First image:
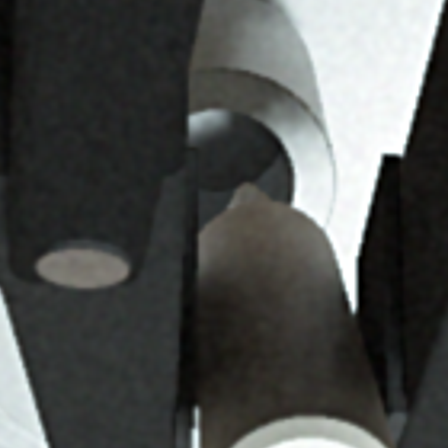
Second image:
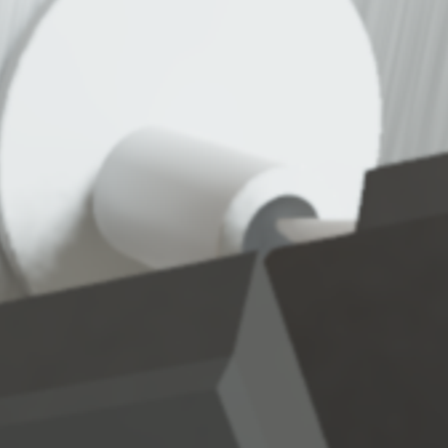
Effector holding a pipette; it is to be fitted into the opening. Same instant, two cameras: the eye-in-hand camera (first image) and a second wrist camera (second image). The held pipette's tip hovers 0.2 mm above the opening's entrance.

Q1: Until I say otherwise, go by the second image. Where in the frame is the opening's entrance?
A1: (282, 242)
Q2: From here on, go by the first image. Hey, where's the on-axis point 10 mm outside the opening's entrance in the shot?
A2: (219, 219)
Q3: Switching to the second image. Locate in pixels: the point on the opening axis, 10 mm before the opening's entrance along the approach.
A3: (327, 260)
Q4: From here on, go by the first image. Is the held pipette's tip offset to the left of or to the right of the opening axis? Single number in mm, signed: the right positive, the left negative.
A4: 2.6
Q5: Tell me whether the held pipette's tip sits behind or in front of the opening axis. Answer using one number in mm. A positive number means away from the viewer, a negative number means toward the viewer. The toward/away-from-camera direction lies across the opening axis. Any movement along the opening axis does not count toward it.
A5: 0.8
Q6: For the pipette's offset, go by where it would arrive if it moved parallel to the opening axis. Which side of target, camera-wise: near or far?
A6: Far.
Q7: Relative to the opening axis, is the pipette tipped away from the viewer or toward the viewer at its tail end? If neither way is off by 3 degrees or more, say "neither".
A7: neither
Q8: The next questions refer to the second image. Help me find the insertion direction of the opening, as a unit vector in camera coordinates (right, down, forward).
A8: [-0.62, -0.25, 0.74]
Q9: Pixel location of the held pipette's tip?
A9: (281, 225)
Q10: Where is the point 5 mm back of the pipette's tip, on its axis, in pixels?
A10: (303, 232)
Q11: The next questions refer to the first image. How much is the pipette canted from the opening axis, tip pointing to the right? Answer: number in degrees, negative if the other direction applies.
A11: -1.9
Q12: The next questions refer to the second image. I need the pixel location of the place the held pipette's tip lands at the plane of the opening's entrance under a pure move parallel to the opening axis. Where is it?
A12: (280, 224)
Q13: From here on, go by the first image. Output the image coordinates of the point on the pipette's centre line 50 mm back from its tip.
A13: (289, 417)
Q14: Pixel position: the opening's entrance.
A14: (218, 185)
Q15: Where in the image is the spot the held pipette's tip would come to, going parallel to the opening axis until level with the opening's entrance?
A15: (247, 192)
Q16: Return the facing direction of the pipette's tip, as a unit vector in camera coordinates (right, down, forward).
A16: [-0.01, -0.38, 0.92]
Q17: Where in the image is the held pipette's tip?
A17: (247, 193)
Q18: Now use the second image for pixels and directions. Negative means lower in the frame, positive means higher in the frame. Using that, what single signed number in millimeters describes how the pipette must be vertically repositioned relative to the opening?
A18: -2.3 mm
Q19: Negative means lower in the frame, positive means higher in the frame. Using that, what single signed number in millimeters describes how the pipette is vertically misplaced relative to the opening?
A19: +2.3 mm
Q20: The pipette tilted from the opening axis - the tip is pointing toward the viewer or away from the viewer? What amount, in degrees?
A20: Away, 1.4 degrees
